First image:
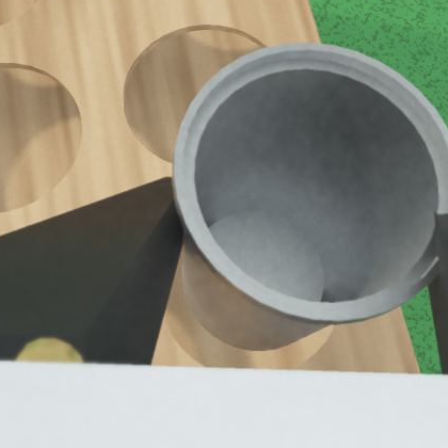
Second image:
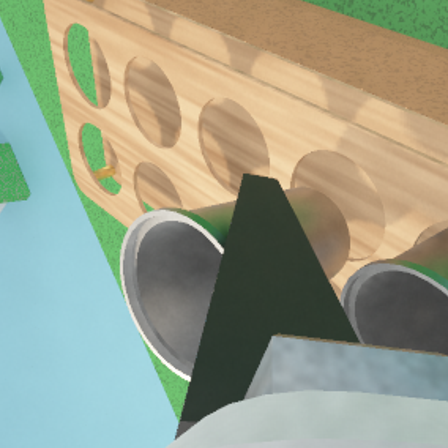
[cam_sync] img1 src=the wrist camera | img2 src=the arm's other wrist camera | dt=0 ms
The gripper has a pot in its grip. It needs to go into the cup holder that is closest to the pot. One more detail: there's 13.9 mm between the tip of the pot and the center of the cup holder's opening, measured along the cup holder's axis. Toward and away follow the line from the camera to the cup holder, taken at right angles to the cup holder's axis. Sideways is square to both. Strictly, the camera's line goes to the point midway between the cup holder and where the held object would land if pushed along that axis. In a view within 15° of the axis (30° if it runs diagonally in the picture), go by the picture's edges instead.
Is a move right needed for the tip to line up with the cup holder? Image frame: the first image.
No
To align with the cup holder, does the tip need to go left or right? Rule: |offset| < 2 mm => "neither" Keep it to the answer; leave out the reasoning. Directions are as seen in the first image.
neither
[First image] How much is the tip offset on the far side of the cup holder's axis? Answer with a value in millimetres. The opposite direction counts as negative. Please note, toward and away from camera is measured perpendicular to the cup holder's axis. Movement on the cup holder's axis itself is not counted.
-3
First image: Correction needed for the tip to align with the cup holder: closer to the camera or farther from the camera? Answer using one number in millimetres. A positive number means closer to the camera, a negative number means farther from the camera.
-3
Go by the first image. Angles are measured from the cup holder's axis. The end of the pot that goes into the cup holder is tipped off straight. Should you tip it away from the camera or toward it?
toward
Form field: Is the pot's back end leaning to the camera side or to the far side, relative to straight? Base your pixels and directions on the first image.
The back end leans 3° to the camera side.
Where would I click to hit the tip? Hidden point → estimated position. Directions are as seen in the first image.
(256, 277)
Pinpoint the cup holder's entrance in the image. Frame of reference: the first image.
(251, 287)
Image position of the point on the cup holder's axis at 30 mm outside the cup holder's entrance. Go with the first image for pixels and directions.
(248, 219)
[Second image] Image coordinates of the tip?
(308, 234)
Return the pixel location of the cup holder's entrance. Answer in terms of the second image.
(334, 207)
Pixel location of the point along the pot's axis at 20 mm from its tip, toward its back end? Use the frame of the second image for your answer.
(254, 262)
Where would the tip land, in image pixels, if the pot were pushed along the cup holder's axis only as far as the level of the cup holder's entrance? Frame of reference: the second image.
(344, 211)
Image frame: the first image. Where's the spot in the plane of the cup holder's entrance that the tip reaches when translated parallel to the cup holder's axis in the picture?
(256, 304)
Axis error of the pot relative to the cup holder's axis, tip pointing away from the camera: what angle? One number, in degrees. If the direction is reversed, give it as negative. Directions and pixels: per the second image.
+11
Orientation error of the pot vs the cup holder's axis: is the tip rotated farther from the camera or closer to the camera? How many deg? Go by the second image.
11 degrees farther
